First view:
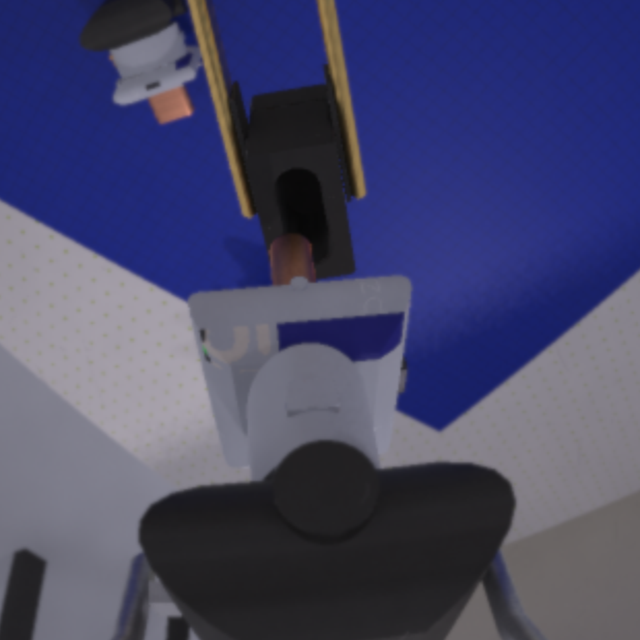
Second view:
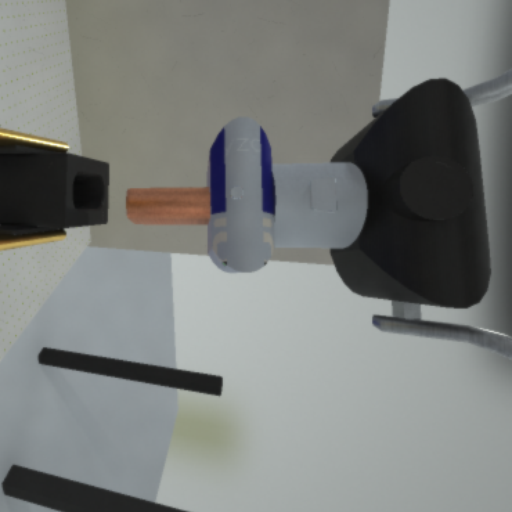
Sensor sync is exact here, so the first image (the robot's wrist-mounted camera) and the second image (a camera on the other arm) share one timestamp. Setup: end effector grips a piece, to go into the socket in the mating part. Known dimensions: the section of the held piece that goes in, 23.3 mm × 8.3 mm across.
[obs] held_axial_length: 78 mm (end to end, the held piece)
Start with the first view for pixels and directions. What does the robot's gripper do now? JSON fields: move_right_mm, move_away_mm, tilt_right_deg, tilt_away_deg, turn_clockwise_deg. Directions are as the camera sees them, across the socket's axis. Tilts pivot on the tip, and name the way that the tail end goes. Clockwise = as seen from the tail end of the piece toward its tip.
{"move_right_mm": 3.0, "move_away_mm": -6.3, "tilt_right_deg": -3, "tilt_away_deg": -8, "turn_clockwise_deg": -8}
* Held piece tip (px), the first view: (291, 272)
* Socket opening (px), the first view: (303, 218)
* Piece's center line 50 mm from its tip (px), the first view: (317, 493)
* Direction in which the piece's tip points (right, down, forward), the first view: [-0.12, -0.73, 0.67]
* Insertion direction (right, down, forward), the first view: [-0.06, -0.63, 0.78]
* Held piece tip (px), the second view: (131, 207)
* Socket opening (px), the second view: (89, 192)
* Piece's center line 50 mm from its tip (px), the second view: (326, 206)
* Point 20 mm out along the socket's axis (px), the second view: (161, 193)
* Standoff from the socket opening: 10 mm
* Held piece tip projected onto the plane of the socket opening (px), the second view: (96, 205)
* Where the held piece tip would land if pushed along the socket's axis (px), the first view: (290, 243)
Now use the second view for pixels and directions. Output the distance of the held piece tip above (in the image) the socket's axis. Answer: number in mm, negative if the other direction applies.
-4
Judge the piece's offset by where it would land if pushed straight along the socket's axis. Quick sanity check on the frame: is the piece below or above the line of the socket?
Below
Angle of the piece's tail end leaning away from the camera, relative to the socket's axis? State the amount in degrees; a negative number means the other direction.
9
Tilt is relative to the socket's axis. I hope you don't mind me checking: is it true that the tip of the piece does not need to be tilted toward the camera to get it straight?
Yes
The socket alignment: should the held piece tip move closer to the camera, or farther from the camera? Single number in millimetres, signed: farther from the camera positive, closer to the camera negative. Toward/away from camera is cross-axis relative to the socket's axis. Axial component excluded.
-6
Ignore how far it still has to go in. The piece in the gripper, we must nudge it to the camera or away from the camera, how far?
To the camera, 6 mm.
